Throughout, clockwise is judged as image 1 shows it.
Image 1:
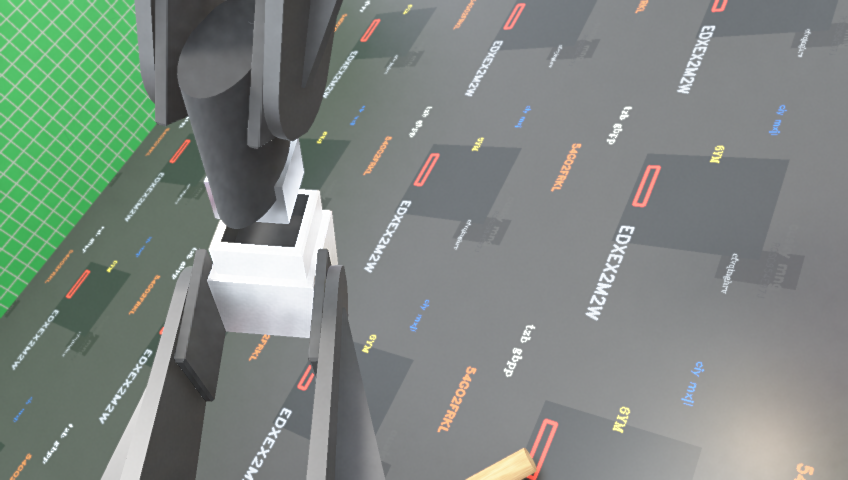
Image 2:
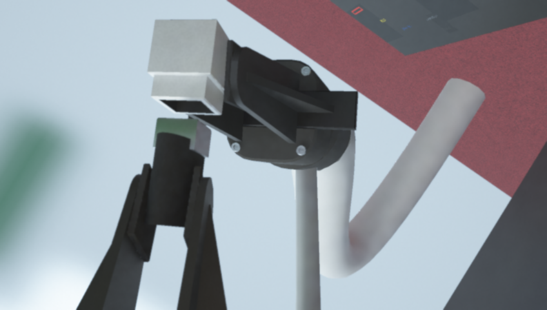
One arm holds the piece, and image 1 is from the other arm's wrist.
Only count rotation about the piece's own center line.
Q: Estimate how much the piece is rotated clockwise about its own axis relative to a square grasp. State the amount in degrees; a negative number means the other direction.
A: -11.3
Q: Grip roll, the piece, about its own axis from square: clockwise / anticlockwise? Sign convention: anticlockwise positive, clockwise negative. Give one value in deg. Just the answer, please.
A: +11.3
